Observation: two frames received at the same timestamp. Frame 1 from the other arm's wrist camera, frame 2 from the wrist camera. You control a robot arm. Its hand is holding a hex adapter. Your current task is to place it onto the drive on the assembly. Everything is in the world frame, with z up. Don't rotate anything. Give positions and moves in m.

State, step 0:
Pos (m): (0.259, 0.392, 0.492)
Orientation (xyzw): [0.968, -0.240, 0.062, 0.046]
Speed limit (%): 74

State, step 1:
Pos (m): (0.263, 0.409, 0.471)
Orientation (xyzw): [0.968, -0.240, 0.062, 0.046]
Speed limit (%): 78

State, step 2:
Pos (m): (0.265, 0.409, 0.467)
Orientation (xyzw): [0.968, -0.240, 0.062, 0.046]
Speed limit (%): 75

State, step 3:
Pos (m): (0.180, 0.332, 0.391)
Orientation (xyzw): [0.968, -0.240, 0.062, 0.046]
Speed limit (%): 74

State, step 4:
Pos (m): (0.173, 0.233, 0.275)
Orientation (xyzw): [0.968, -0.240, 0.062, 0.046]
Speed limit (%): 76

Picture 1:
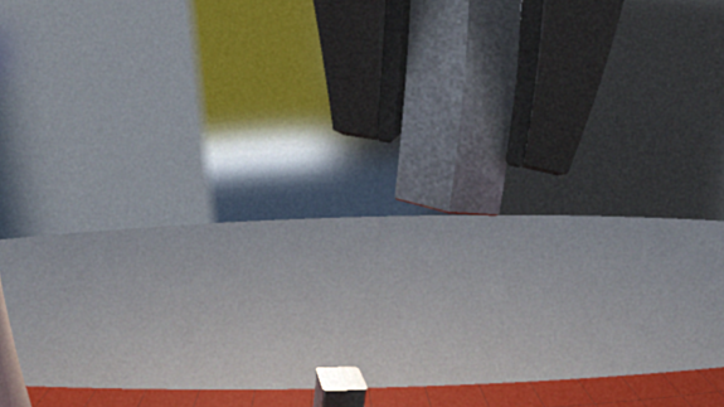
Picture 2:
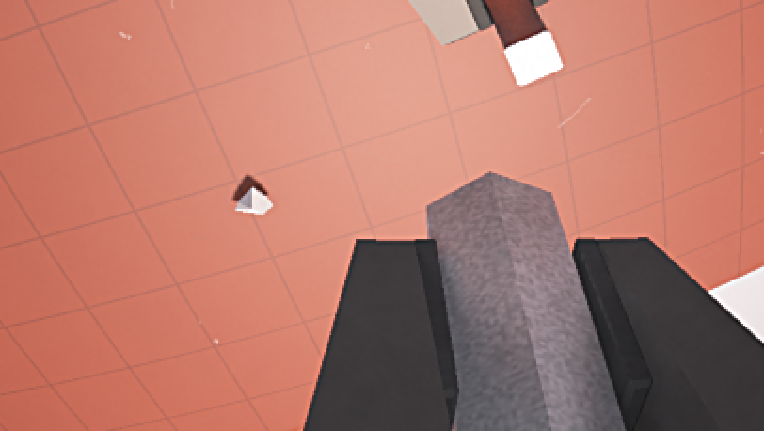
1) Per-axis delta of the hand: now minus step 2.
(-0.092, -0.176, -0.192)
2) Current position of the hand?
(0.173, 0.233, 0.275)
